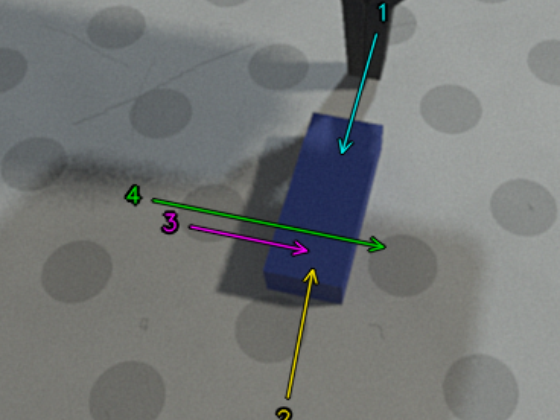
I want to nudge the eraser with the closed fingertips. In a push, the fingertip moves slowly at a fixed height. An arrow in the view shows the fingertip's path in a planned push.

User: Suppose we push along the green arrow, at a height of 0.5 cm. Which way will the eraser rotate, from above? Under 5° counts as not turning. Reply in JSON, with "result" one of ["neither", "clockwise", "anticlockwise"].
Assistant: {"result": "anticlockwise"}
